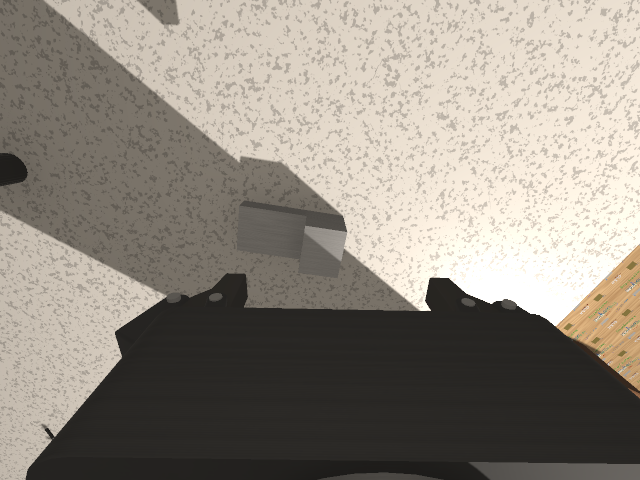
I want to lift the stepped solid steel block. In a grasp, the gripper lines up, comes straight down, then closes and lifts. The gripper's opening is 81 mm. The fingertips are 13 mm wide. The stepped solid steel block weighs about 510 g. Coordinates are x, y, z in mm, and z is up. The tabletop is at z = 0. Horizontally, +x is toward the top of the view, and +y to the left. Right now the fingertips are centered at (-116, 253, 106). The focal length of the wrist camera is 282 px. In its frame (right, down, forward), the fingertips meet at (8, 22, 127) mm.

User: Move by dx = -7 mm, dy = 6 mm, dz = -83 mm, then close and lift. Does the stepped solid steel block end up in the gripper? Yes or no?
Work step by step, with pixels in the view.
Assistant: Open fingertips: (266, 233) and (377, 236)
Their height above the table: 23 mm
Way in: clear.
The fingers overlap it by 14 mm from their tips.
Width at the pads: 30 mm
Once gripped, the pads press on it about 5° from head-on.
Weight: about 510 g
Center of mass: (300, 237), 18 mm horizontally from the middle of where it's gripped
The pads can hold that.
Answer: Yes
